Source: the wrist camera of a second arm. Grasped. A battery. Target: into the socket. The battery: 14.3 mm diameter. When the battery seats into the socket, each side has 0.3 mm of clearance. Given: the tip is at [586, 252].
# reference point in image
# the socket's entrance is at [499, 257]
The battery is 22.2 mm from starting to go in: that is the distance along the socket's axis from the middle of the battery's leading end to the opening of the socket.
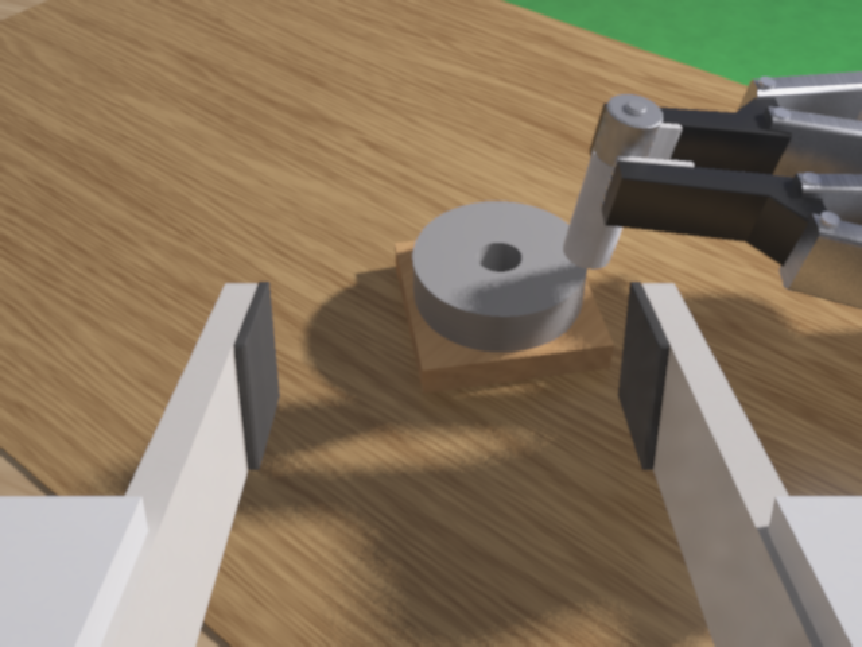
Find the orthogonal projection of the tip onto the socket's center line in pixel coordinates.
[502, 202]
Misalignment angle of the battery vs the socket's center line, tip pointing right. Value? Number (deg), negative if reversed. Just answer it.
-8
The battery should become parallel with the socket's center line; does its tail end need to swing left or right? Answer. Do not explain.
left
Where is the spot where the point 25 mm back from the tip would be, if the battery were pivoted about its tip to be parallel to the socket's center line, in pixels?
[596, 183]
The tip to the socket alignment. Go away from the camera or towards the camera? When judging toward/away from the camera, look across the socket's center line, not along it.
away
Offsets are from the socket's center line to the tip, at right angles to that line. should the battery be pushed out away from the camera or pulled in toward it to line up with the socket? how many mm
pushed out away from the camera, 20.1 mm
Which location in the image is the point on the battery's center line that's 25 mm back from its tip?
[609, 186]
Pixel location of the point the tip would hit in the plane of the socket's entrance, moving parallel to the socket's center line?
[578, 307]
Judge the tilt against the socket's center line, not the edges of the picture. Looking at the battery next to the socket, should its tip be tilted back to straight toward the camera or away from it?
Its tip should be tilted back toward the camera.
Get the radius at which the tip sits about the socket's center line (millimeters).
33.2
